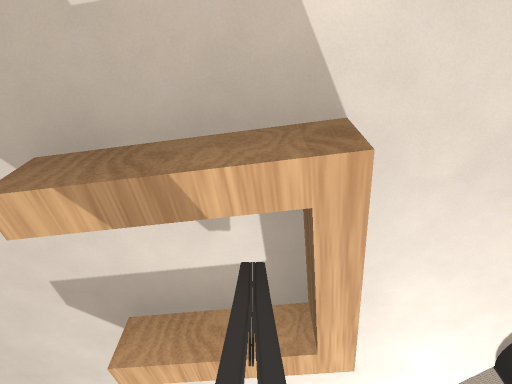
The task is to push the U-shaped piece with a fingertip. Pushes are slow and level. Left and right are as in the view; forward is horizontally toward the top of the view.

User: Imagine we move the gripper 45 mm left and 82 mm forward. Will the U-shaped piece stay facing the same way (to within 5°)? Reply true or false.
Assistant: true

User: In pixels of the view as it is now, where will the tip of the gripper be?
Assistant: [122, 113]

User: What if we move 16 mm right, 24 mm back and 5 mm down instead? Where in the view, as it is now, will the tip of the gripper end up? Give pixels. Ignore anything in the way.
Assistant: [282, 300]
